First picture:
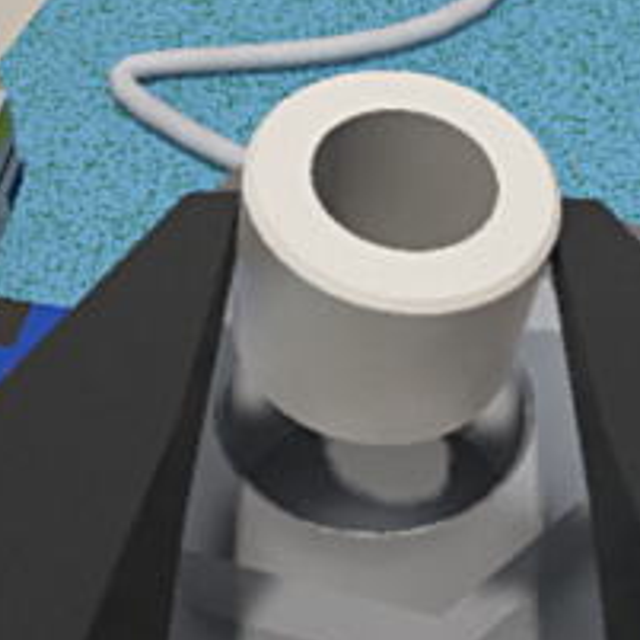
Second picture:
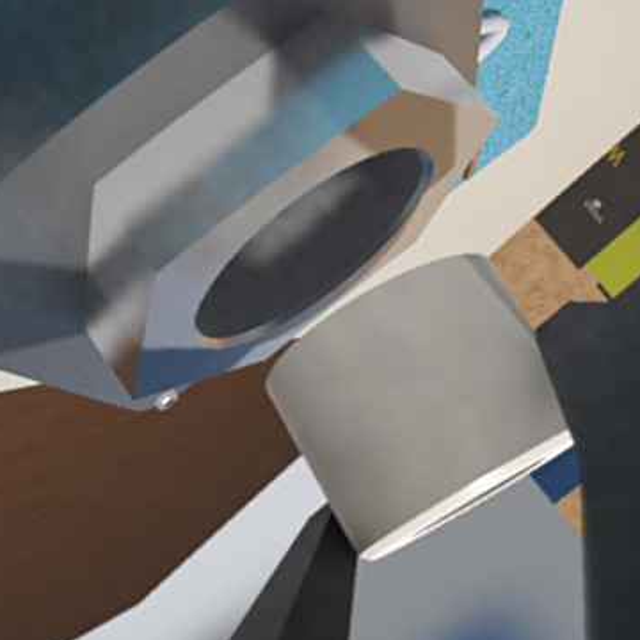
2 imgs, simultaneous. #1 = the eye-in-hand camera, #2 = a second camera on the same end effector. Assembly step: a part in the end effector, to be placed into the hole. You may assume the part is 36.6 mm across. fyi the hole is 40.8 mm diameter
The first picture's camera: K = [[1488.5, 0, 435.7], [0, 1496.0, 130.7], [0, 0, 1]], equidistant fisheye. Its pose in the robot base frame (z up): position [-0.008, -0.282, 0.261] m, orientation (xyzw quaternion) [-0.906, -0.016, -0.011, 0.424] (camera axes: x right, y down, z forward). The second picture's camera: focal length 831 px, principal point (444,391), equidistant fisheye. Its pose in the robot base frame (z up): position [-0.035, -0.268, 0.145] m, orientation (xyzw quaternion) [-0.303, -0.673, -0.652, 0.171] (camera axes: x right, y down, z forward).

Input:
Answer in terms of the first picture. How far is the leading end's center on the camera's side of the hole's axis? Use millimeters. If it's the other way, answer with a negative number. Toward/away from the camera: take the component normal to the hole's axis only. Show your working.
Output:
The first picture: leading end at (374,322), hole at (374,403)
The second picture: leading end at (381,329), hole at (317,253)
Let g be the gap along the axis, d the offset away from the first picture's camera, and s the offset to the right in the first picture
s ≈ 0.0 mm
In the first picture it looks 10.2 mm out along the axis: 0.64 g + 0.77 d = 10.2
In the second picture it looks 14.1 mm out along the axis: 0.95 g + 0.3 d + 0.07 s = 14.1
Solving: g = 14.5 mm, d = 1.2 mm
Answer: -1.2
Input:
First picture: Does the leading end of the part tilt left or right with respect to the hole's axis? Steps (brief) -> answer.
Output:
Leading end at (374,322)
20 mm back along its center line: (396,220)
If it were straight, that would be at (375,206)
The difference has a component of 20.8 px right
At about 8.54 px/mm, that's 20.8 / 8.54 = 2.4 mm
Its back end leans asin(2.4 / 20) = 7° that way, so its leading end points left
Answer: Left
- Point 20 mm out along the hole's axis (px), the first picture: (374,299)
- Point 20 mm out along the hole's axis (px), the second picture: (402,360)
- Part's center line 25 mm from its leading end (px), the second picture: (470,481)
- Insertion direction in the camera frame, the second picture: [-0.63, -0.77, 0.09]
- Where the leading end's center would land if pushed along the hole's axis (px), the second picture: (320,253)
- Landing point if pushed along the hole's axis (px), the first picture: (374,395)
